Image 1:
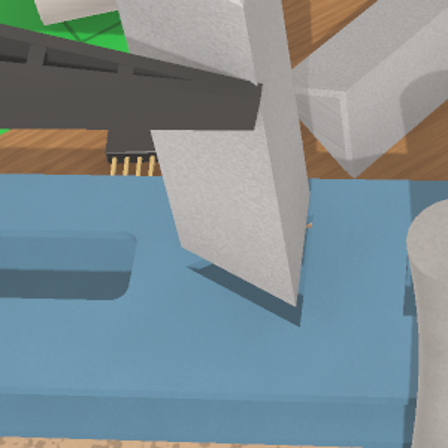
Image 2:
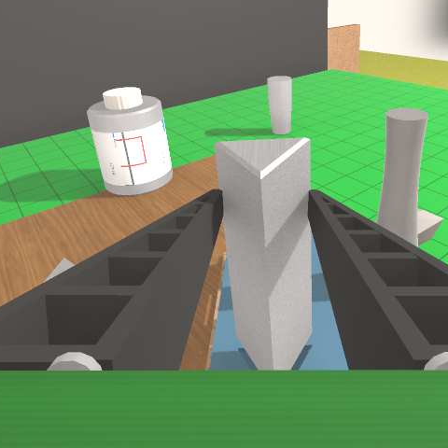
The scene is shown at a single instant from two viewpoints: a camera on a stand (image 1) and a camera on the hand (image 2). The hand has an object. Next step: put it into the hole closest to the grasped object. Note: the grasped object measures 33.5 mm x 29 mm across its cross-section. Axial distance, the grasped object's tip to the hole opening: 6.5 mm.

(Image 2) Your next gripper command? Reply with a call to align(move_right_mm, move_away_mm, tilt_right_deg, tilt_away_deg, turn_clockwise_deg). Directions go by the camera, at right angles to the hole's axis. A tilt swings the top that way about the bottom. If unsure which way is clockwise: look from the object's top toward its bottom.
align(0.0, 0.0, 0, 0, 0)
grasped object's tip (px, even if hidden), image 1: (263,251)
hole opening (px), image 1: (266,268)
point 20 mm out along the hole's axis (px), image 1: (255,215)
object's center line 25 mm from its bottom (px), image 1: (249,182)
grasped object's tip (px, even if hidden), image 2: (274,354)
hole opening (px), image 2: (275,365)
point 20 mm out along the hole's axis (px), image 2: (273,331)
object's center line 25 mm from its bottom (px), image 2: (271,310)
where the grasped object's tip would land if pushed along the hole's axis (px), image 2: (275,365)
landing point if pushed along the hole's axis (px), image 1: (266,268)
